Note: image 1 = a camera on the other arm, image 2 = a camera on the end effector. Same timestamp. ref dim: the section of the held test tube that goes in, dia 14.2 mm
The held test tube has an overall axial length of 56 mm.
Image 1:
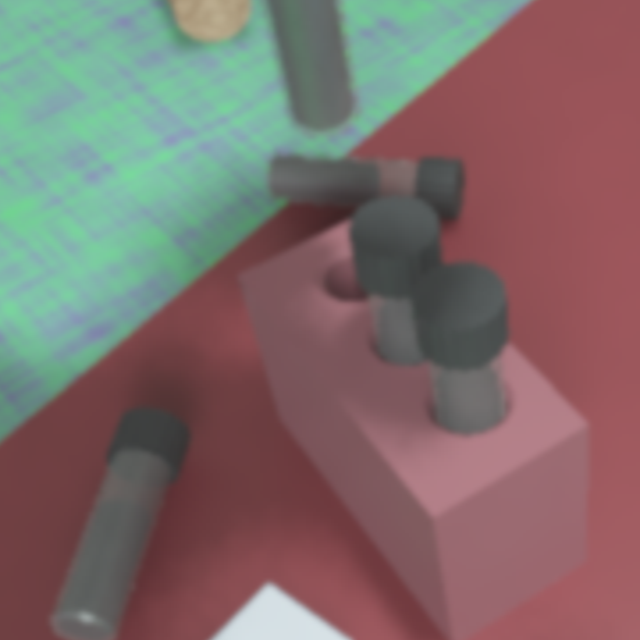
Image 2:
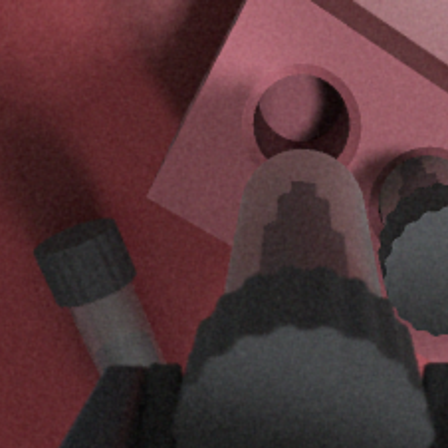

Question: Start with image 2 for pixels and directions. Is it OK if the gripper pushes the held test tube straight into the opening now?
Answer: Yes. It's lined up and straight, so guide it straight in.
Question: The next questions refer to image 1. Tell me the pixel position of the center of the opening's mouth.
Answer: (355, 273)
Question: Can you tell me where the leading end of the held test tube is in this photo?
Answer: (324, 116)
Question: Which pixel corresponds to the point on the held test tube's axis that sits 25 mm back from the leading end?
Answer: (302, 4)
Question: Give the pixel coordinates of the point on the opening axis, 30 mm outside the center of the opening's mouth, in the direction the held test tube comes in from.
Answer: (335, 169)
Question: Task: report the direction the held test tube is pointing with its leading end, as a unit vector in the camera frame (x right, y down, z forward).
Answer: [0.03, 0.63, 0.77]
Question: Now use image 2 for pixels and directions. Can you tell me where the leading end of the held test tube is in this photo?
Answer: (302, 211)
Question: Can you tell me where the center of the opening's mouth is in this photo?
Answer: (301, 128)
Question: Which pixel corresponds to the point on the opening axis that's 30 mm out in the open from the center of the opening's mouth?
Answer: (302, 180)
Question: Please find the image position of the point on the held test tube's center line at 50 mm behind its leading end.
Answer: (303, 409)
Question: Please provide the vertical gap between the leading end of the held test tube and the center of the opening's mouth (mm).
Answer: 43 mm
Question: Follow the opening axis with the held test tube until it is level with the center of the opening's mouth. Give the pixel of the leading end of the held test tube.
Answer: (301, 128)
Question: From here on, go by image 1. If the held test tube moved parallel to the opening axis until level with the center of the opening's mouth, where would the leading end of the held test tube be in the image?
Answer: (355, 273)
